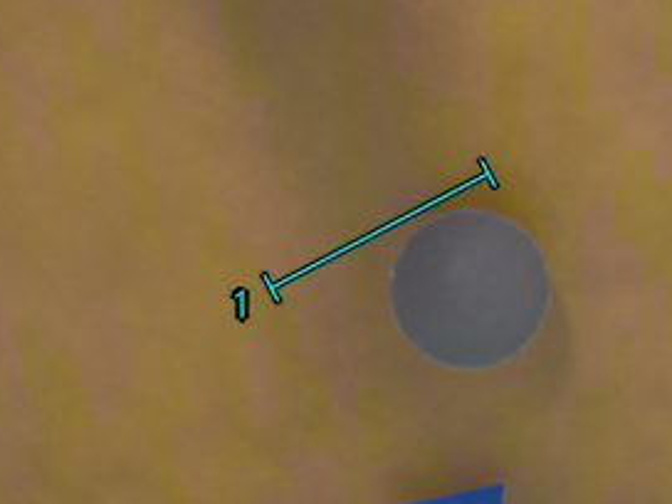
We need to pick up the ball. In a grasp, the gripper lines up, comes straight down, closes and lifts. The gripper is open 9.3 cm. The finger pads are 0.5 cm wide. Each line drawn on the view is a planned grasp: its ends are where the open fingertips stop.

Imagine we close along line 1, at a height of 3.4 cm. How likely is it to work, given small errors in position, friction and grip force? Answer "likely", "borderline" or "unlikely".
unlikely
